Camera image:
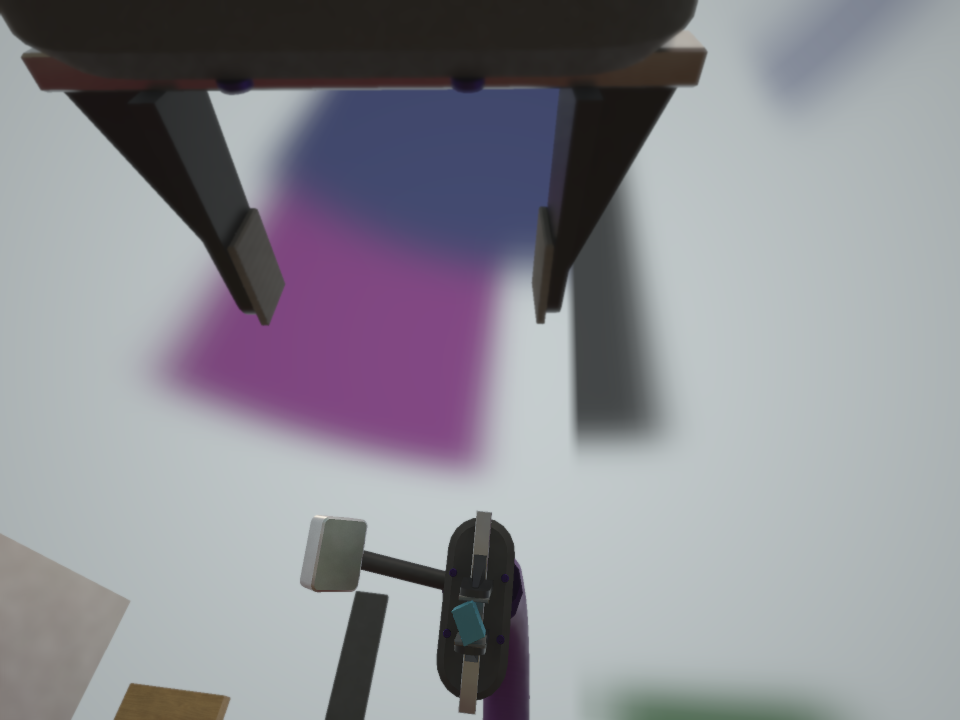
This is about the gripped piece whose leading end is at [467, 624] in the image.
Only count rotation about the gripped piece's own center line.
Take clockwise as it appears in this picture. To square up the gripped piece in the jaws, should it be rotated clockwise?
yes
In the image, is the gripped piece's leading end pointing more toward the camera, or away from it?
toward
